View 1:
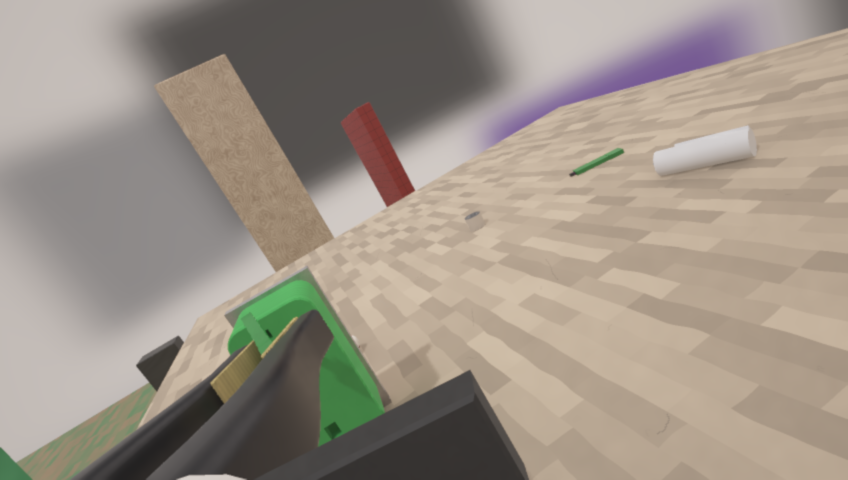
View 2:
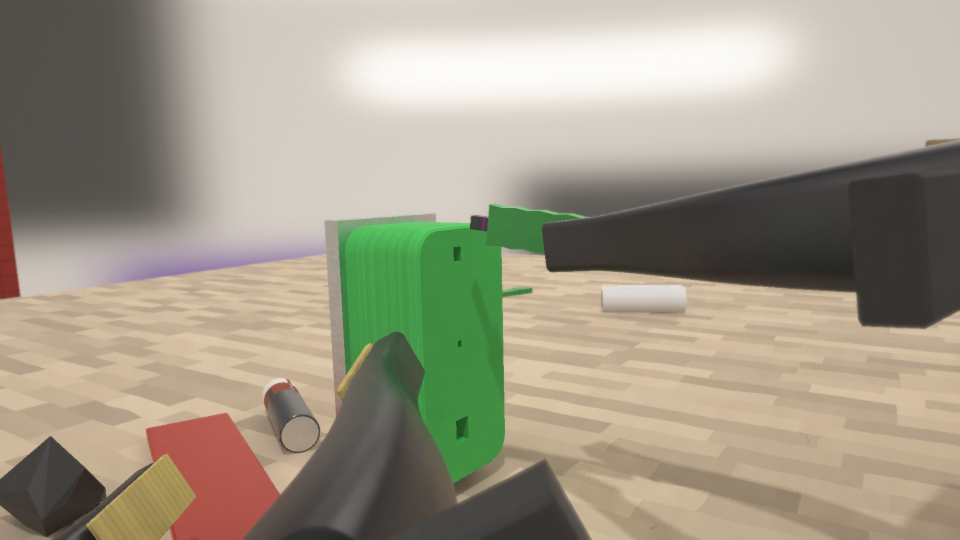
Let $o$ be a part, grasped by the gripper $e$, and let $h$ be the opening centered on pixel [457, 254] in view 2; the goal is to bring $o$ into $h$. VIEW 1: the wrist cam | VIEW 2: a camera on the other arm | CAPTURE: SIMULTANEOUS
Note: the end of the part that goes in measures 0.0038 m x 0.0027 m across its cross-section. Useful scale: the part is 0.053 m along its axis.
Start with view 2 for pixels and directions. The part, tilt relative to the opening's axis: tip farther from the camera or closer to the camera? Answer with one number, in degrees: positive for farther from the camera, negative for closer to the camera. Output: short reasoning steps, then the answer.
Tip at (472, 221)
10 mm back along its center line: (505, 226)
If it were straight, that would be at (501, 222)
The difference has a component of 5.8 px farther from the camera
At about 2.18 px/mm, that's 5.8 / 2.18 = 2.7 mm
Its tail end leans asin(2.7 / 10) = 16° that way, so its tip points closer to the camera
=> -16
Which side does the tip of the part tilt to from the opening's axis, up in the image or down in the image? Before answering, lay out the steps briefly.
Tip at (472, 221)
10 mm back along its center line: (505, 226)
If it were straight, that would be at (501, 222)
The difference has a component of 3.6 px down in the image
At about 3.7 px/mm, that's 3.6 / 3.7 = 1.0 mm
Its tail end leans asin(1.0 / 10) = 6° that way, so its tip points up in the image
=> Up
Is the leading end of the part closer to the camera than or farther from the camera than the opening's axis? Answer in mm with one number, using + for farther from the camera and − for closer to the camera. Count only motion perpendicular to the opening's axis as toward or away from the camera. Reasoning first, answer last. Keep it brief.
View 2: tip at (472, 221), opening at (457, 254)
View 1: tip at (251, 322), opening at (267, 335)
Let g be the gap along the axis, d the offset away from view 2's camera, and s the offset downward in view 2
s ≈ -9.3 mm
In view 2 it looks 3.6 mm out along the axis: 0.76 g + 0.64 d + 0.02 s = 3.6
In view 1 it looks -3.9 mm out along the axis: 0.36 g - 0.56 d + 0.75 s = -3.9
Solving: g = 6.2 mm, d = -1.5 mm
=> -1.5
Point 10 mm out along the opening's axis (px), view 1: (264, 344)
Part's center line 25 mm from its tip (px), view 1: (265, 343)
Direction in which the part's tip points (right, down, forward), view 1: [-0.52, -0.14, 0.84]
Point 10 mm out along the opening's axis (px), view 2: (484, 256)
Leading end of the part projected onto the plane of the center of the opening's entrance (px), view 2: (455, 221)
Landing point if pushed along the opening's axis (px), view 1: (253, 317)
